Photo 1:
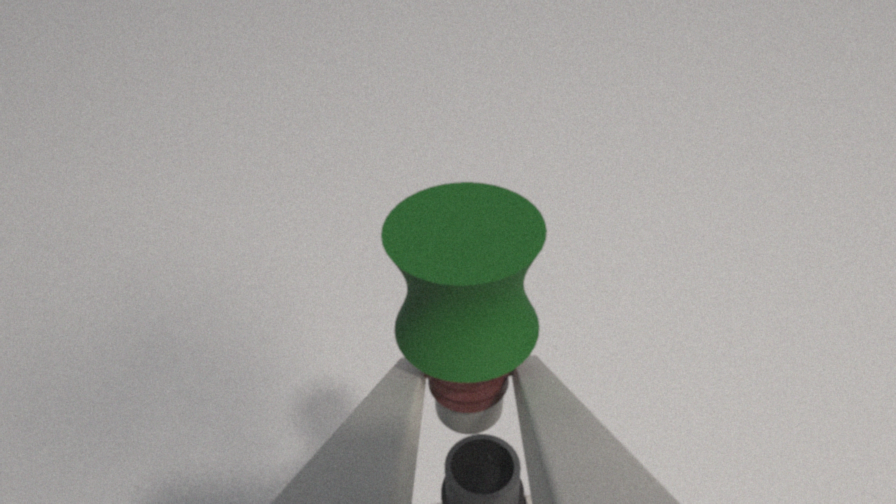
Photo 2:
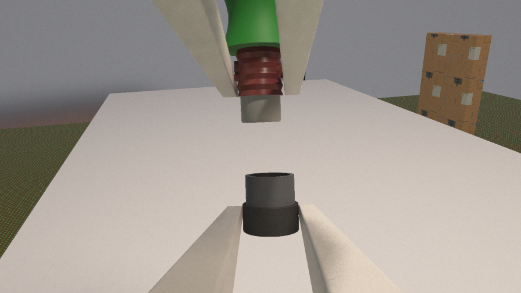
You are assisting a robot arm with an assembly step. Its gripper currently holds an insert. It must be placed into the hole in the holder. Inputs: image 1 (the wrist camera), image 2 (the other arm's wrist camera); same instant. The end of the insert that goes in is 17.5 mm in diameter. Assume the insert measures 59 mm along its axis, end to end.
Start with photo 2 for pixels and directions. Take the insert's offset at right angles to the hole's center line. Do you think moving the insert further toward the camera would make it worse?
No
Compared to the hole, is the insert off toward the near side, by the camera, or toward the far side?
Toward the far side, 2.4 mm.
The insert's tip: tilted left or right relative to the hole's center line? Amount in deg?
right, 1 degree
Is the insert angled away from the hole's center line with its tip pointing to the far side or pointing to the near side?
far side
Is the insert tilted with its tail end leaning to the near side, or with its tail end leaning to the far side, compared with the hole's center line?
near side
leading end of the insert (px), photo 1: [469, 406]
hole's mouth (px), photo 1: [482, 465]
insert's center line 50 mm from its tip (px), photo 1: [464, 262]
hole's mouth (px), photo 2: [269, 174]
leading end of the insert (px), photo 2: [261, 122]
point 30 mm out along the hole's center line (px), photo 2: [268, 105]
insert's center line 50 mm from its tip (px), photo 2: [257, 5]
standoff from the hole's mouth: 22.9 mm
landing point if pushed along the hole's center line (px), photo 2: [262, 174]
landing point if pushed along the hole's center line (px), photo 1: [470, 459]
